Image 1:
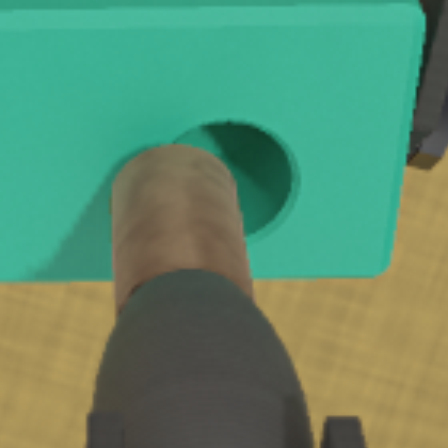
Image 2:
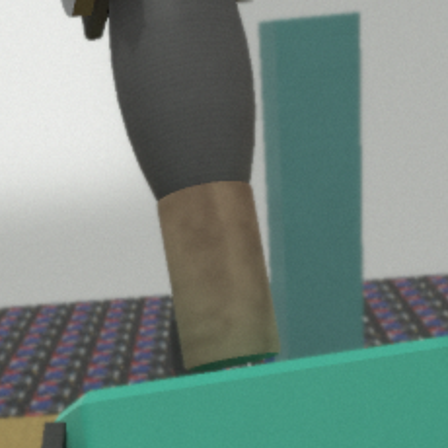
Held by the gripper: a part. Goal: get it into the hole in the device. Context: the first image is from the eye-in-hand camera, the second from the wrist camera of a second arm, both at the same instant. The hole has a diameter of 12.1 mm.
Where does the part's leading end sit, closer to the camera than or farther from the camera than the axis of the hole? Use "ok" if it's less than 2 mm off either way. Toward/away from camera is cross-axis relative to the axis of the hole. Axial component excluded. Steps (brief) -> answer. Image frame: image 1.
Image 1: leading end at (172, 198), hole at (224, 187)
Image 2: leading end at (233, 362), hole at (196, 387)
Let g be the gap along the axis, d the offset away from image 1's camera, and s the offset to the right in image 1
s ≈ -4.7 mm
In image 1 it looks 0.1 mm out along the axis: 0.51 g + 0.86 d + 0.03 s = 0.1
In image 2 it looks 2.0 mm out along the axis: 1.0 g - 0.07 d + 0.03 s = 2.0
Solving: g = 2.1 mm, d = -0.9 mm
Answer: ok
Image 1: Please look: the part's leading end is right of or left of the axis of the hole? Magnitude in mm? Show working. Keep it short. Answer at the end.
Leading end at (172, 198), hole at (224, 187)
Gap along the axis ≈ 2.1 mm
Pushed straight in, it lands at (171, 186)
Its miss has a component of 53.0 px left
Scale that way ≈ 11.36 px/mm
Offset = 53.0 / 11.36 = 4.7 mm
Answer: Left, 4.7 mm
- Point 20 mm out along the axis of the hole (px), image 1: (245, 315)
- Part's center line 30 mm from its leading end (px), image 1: (196, 407)
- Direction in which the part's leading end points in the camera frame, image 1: [0.01, -0.65, 0.76]
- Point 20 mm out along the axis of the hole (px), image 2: (166, 214)
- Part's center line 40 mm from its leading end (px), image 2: (173, 21)
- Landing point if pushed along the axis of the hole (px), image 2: (236, 380)
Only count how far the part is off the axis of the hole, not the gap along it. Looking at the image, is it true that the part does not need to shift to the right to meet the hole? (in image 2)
Yes
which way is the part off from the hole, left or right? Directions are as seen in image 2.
right
